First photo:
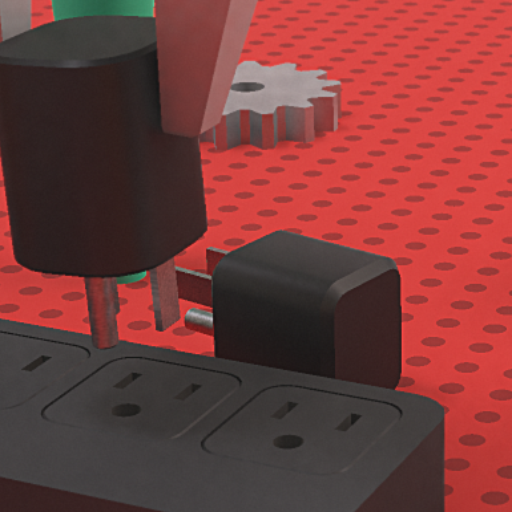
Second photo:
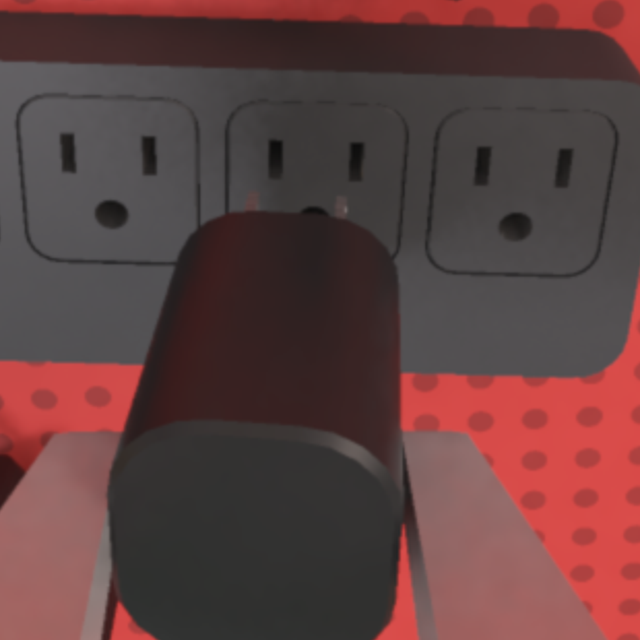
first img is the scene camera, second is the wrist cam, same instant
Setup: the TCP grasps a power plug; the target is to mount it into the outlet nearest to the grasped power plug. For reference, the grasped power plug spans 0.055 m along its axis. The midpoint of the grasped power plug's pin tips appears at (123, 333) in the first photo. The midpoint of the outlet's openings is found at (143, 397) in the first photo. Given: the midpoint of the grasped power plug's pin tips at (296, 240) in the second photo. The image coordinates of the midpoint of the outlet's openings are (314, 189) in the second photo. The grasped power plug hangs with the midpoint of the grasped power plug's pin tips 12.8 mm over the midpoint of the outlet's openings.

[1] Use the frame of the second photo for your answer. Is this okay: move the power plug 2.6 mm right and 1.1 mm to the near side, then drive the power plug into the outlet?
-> No. Swing the power plug's back end 4° right, pivoting on its tip. Then make that move, and push it straight in.
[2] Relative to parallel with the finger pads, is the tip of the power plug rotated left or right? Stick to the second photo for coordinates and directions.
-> right
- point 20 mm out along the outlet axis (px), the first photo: (137, 295)
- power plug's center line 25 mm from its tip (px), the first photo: (107, 201)
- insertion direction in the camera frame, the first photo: [-0.01, 0.94, 0.35]
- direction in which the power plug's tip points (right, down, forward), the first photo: [0.05, 0.94, 0.33]
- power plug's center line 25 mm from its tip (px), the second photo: (280, 354)
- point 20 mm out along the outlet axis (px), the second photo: (314, 263)
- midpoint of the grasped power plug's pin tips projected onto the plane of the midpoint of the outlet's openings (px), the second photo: (298, 195)
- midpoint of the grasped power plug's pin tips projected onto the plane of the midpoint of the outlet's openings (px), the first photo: (127, 397)
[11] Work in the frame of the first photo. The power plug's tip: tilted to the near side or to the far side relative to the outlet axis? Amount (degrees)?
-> 2° to the near side
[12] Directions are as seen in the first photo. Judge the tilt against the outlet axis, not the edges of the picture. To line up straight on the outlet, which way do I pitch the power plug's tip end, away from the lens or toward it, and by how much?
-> Away from the lens, 2°
